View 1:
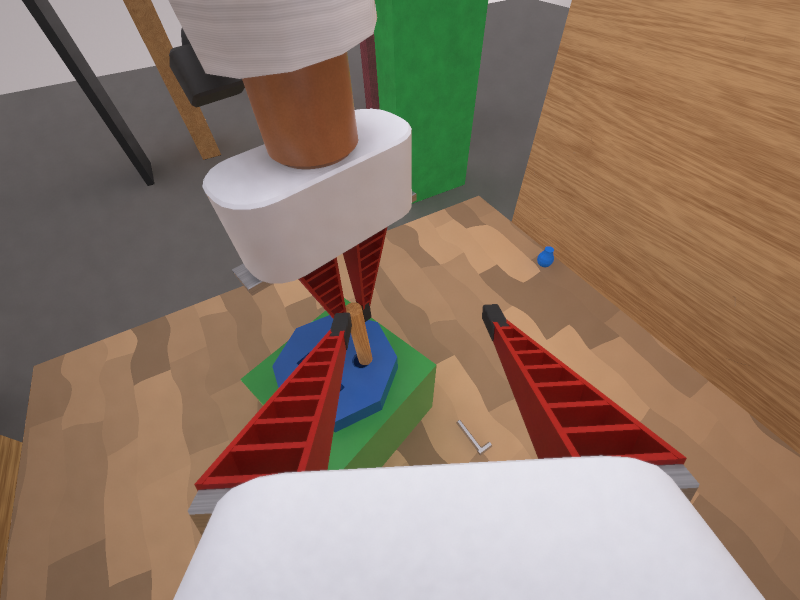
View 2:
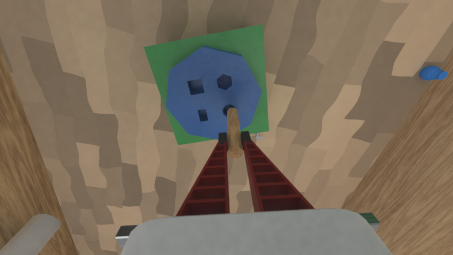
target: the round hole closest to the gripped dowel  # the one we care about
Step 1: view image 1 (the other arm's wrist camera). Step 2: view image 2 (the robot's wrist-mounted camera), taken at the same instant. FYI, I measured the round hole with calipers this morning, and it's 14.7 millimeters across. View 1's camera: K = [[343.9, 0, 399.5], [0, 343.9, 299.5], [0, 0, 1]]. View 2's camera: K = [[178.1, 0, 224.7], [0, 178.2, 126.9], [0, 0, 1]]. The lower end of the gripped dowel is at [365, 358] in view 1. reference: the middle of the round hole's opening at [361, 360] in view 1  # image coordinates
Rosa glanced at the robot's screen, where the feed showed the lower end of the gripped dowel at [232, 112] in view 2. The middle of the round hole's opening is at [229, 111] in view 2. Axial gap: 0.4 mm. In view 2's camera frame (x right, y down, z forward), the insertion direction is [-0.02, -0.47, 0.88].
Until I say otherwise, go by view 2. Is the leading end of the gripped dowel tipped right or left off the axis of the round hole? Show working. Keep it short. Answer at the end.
Leading end at [232, 112]
50 mm back along its center line: [233, 133]
If it were straight, that would be at [235, 132]
The difference has a component of 1.6 px left
At about 1.02 px/mm, that's 1.6 / 1.02 = 1.6 mm
Its back end leans asin(1.6 / 50) = 2° that way, so its leading end points right
Answer: Right

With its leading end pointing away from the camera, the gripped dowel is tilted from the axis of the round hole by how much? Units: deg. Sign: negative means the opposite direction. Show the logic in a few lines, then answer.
Leading end at [232, 112]
50 mm back along its center line: [233, 133]
If it were straight, that would be at [235, 132]
The difference has a component of 1.1 px away from the camera
At about 0.88 px/mm, that's 1.1 / 0.88 = 1.2 mm
Its back end leans asin(1.2 / 50) = 1° that way, so its leading end points toward the camera
Answer: -1
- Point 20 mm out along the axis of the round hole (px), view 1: [358, 349]
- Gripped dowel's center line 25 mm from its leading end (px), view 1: [362, 345]
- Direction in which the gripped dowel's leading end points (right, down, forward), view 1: [0.04, 0.60, 0.80]
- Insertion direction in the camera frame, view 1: [0.03, 0.63, 0.78]
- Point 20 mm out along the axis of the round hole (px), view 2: [230, 118]
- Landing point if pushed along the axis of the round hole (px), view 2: [232, 112]
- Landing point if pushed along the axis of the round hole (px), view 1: [365, 359]
